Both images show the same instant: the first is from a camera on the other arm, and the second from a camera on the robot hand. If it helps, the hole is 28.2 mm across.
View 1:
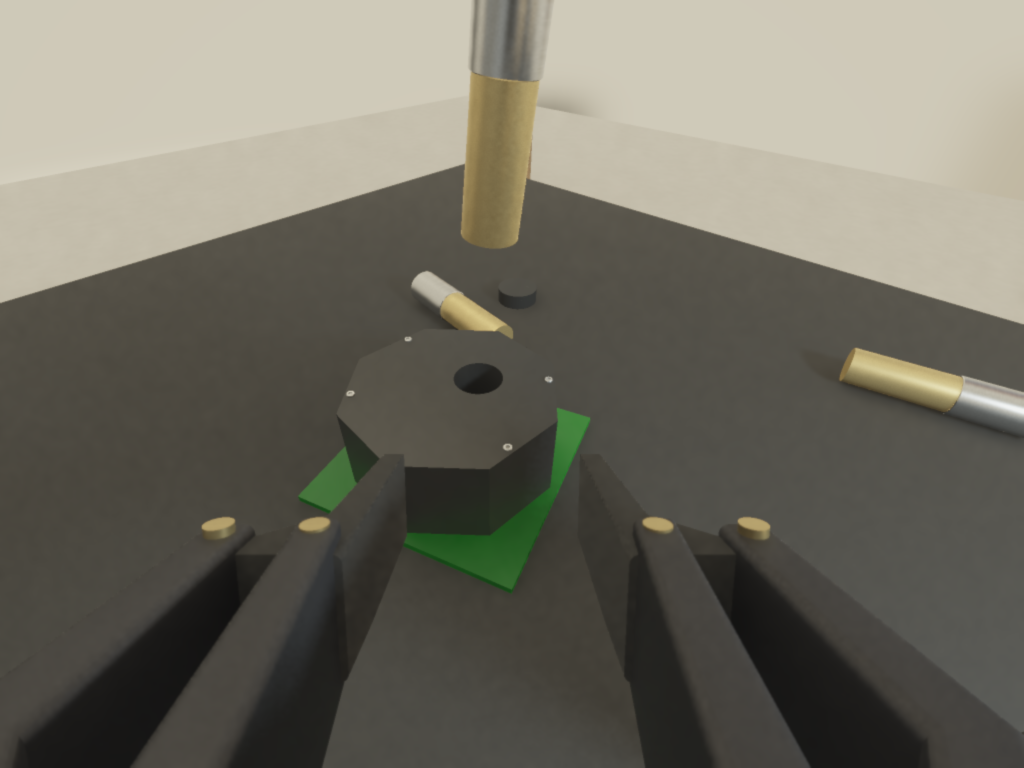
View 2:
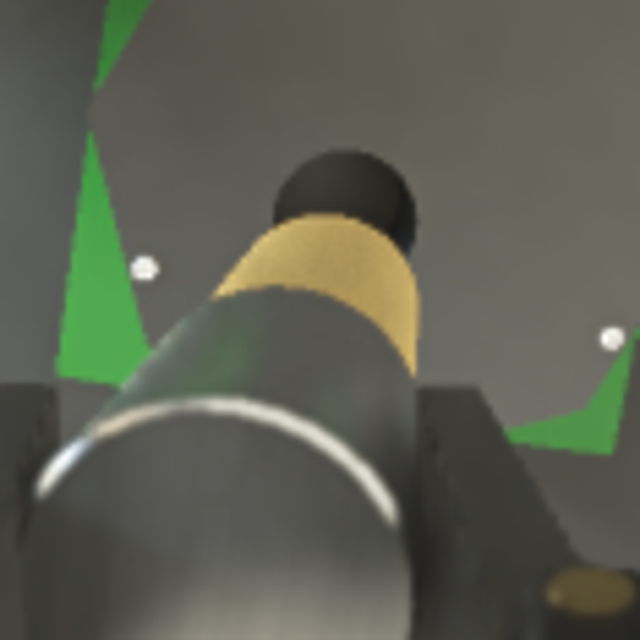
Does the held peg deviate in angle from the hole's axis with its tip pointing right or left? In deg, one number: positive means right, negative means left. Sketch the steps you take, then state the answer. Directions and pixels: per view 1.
Tip at (489, 235)
50 mm back along its center line: (501, 114)
If it were straight, that would be at (488, 112)
The difference has a component of 12.6 px right
At about 2.57 px/mm, that's 12.6 / 2.57 = 4.9 mm
Its back end leans asin(4.9 / 50) = 6° that way, so its tip points left
Final answer: -6
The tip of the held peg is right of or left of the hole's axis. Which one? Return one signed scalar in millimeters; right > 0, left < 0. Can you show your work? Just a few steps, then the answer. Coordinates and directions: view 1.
Tip at (489, 235), hole at (478, 378)
Gap along the axis ≈ 85.5 mm
Pushed straight in, it lands at (490, 380)
Its miss has a component of 12.0 px right
Scale that way ≈ 1.77 px/mm
Offset = 12.0 / 1.77 = 6.8 mm
Final answer: 6.8
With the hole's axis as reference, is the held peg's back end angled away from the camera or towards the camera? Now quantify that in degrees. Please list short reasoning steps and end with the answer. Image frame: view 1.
If it were straight, the held peg would be seen about 67° from end-on
It's seen about 65° from end-on
Its back end leans 67 - 65 = 2° towards the camera, so its tip points away from the camera
Final answer: 2° towards
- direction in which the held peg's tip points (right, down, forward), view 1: [-0.11, 0.74, 0.66]
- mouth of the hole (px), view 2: (345, 222)
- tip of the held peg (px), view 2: (324, 307)
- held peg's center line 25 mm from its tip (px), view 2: (310, 345)
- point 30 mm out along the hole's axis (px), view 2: (353, 245)
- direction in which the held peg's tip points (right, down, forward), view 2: [0.11, -0.09, 0.99]
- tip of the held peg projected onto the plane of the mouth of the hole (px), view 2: (308, 223)
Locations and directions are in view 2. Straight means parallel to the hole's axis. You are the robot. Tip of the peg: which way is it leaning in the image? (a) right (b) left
a
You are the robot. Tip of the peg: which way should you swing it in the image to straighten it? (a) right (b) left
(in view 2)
b
